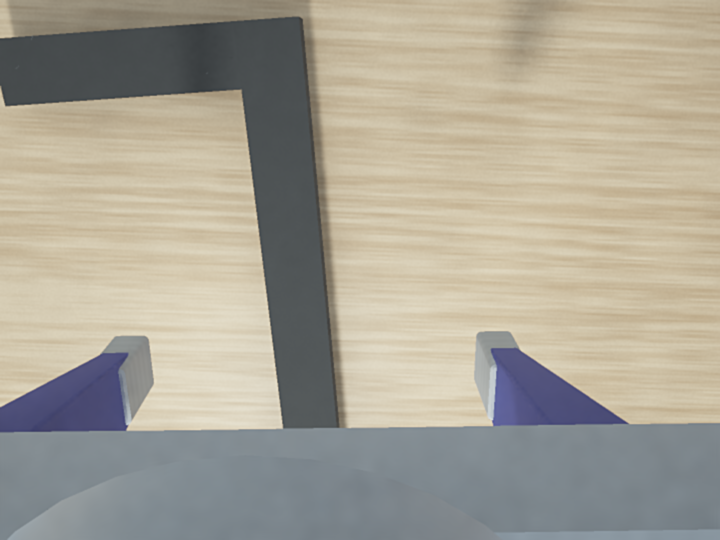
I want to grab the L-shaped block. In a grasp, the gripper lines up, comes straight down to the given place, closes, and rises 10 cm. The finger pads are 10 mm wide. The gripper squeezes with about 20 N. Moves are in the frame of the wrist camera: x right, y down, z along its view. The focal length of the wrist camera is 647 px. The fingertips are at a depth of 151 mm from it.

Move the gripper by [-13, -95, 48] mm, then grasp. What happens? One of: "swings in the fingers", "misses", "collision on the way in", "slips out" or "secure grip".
collision on the way in

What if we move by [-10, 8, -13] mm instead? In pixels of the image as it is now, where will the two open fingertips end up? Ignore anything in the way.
[86, 405] and [439, 401]

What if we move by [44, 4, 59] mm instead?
[347, 346] and [578, 343]
